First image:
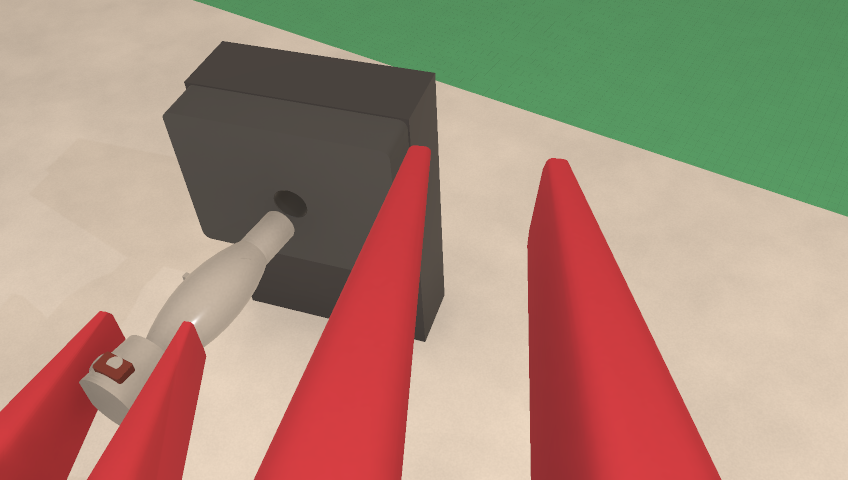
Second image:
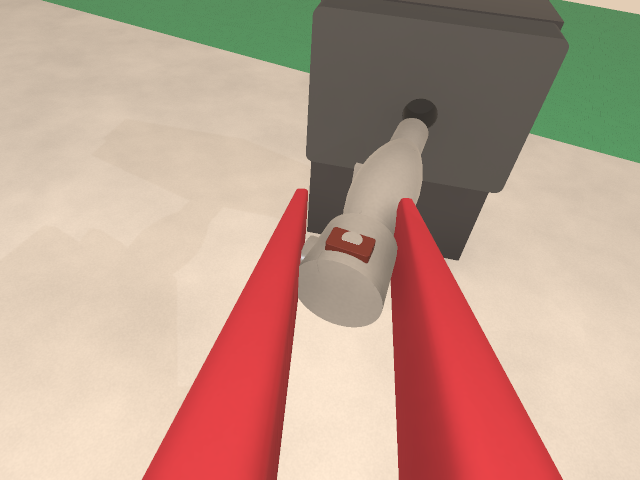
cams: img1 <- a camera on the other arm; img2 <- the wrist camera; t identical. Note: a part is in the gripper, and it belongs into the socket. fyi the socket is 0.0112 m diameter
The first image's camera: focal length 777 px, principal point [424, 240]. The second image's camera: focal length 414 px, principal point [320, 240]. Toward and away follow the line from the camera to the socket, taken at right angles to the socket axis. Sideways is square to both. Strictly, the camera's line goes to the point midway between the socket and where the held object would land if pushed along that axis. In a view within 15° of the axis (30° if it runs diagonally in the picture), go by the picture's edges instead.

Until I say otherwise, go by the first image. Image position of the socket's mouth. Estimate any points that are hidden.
[290, 204]
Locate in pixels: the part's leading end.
[281, 223]
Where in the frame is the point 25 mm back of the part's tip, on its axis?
[231, 276]
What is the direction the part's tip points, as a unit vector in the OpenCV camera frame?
[0.47, -0.64, 0.61]
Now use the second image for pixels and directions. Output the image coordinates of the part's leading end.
[412, 132]
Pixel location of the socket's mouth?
[419, 115]
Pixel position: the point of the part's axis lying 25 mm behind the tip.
[394, 171]
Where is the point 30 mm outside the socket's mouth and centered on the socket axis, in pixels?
[416, 164]
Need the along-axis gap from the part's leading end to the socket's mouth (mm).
5.5
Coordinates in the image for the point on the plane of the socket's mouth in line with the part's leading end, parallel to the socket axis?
[413, 124]
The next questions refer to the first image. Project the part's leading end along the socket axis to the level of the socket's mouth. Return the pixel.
[288, 211]
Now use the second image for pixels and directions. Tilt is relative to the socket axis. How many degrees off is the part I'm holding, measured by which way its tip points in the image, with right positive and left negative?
9.5°
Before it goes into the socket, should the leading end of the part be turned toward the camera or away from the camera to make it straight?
toward
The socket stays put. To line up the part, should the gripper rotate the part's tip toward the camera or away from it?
Rotate the tip 2.0° toward the camera.
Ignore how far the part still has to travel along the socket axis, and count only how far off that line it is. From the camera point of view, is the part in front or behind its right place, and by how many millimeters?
Behind, 3.5 mm
